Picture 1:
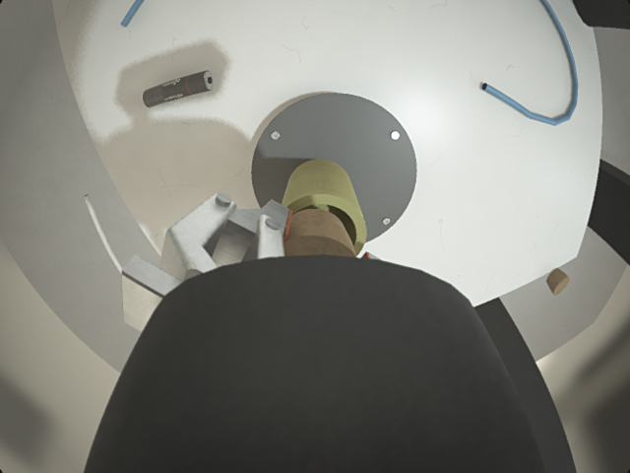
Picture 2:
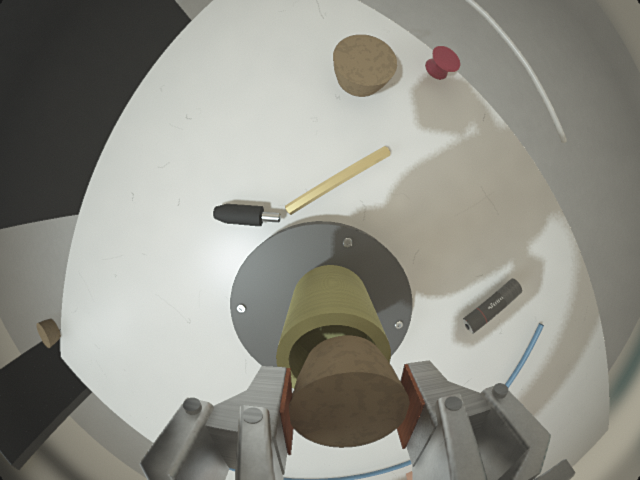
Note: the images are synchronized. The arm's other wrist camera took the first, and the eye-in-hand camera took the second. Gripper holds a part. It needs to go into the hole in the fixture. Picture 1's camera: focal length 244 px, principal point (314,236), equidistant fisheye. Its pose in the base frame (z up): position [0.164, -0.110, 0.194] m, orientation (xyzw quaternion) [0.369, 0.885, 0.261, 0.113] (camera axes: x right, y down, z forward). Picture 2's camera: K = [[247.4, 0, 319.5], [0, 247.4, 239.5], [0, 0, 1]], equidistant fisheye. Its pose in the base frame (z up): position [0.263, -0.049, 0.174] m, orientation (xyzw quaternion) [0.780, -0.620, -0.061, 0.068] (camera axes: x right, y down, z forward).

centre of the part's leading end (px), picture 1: (314,236)
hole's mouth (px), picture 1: (320,236)
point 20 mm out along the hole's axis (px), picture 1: (321,265)
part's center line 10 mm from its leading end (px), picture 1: (313,250)
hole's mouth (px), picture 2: (334,362)
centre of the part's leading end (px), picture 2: (344,368)
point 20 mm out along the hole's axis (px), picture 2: (336,402)
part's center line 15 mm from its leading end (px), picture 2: (347,396)
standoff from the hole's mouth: 3.0 mm
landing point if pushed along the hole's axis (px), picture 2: (343,363)
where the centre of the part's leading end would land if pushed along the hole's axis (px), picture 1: (314,233)
